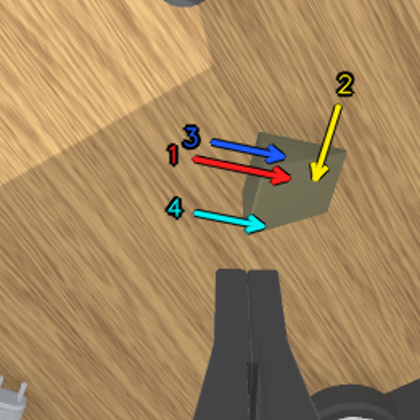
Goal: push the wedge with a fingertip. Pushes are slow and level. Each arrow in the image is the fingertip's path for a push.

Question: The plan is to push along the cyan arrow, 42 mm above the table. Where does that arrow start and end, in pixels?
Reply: From (196, 213) to (261, 226)

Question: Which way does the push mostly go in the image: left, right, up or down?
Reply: right

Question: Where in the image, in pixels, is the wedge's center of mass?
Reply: (283, 181)

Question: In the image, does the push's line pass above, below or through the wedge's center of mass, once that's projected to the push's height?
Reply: Below it

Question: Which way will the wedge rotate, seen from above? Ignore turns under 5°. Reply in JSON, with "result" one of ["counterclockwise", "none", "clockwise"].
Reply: {"result": "counterclockwise"}
